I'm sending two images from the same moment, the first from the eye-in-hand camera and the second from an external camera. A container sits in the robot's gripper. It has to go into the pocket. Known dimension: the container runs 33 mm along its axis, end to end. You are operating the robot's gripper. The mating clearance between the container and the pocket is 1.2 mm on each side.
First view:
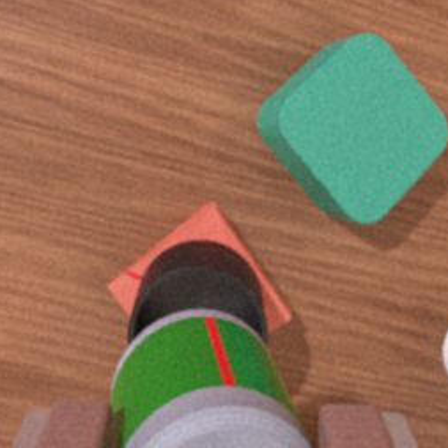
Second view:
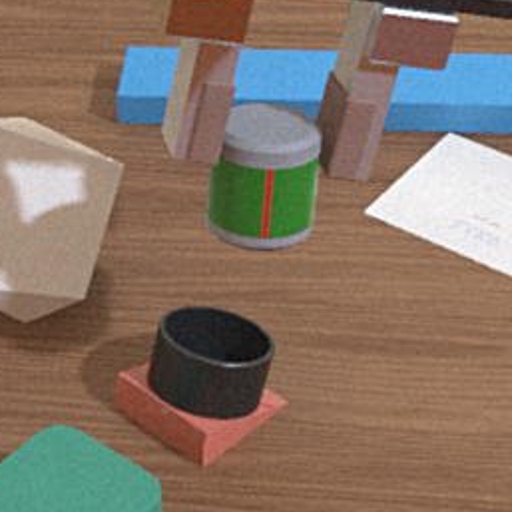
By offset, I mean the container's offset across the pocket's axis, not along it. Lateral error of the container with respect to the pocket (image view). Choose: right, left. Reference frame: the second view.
Right

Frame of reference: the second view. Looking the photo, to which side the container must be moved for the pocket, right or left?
Left

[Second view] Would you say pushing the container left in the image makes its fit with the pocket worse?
No

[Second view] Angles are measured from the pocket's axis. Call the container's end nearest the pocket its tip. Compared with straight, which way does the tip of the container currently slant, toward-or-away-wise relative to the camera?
Away from the camera

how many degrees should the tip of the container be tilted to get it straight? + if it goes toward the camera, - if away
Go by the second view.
+3°

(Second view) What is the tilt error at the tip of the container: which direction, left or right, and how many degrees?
Right, 8°

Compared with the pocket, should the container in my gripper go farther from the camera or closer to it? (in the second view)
It should go farther from the camera.

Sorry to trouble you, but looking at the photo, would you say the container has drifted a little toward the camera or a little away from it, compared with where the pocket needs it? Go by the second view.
toward
